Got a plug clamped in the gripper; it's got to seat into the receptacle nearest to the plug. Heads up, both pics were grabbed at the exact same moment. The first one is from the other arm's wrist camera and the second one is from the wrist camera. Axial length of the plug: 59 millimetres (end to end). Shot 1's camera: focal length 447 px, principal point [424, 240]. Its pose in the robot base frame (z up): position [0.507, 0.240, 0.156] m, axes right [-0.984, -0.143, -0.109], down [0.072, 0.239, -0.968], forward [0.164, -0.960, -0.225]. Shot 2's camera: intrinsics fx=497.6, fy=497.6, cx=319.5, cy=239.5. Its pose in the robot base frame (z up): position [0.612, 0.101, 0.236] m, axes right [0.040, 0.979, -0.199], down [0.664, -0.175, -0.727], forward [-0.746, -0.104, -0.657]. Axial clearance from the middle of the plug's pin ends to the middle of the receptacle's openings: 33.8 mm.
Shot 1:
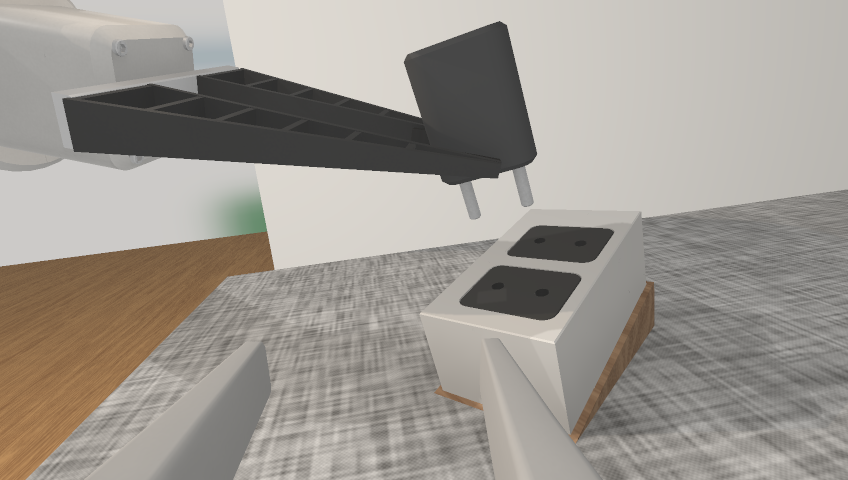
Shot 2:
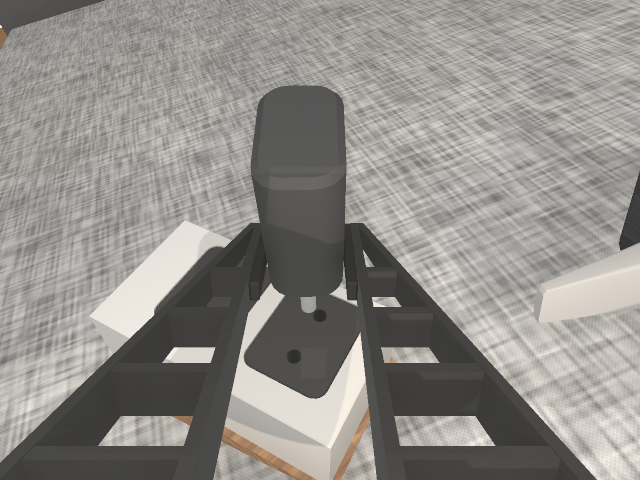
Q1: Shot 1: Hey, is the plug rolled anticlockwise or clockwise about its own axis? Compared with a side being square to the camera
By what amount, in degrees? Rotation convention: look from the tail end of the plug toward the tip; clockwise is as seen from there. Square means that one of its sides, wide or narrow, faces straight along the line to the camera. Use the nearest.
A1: Clockwise, 6°

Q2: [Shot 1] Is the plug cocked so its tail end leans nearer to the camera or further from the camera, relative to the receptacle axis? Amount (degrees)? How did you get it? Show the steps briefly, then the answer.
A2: If it were straight, the plug would be seen about 69° from end-on
It's seen about 70° from end-on
Its tail end leans 70 - 69 = 1° further from the camera, so its tip points nearer to the camera
So: Further, 1°

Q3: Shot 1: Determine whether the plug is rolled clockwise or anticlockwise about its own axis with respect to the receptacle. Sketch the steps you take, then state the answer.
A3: Across its tip, its midline runs from [470, 219] to [533, 203]
Matched to the receptacle, that would run from [474, 212] to [530, 209]
So it's rolled about 28° anticlockwise
So: Anticlockwise

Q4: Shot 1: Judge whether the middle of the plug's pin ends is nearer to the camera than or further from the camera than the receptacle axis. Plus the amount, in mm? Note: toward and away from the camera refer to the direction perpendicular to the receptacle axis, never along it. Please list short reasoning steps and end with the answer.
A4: Shot 1: tip at [501, 211], receptacle at [519, 289]
Shot 2: tip at [309, 280], receptacle at [307, 335]
Let g be the gap along the axis, d the offset away from shot 1's camera, and s the offset to the right in shot 1
s ≈ -0.8 mm
In shot 1 it looks 28.2 mm out along the axis: 0.85 g + 0.52 d = 28.2
In shot 2 it looks 1.2 mm across the axis (right is positive): -1.0 d - 0.02 s = 1.2
Solving: g = 33.9 mm, d = -1.2 mm
So: Nearer, 1.2 mm

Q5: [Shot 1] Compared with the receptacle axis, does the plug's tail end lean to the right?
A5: No

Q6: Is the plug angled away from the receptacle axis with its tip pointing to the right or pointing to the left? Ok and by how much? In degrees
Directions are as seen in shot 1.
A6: Right, 4°
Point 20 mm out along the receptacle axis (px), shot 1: [510, 243]
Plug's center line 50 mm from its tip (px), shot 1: [461, 69]
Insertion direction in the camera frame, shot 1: [0.25, 0.89, 0.39]
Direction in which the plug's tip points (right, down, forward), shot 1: [0.31, 0.88, 0.35]
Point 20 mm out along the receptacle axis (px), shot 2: [306, 303]
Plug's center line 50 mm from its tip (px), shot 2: [301, 160]
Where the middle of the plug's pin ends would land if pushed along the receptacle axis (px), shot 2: [310, 337]
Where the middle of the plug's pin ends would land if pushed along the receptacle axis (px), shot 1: [517, 291]

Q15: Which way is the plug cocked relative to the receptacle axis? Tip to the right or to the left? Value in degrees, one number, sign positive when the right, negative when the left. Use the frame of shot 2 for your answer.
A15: +1
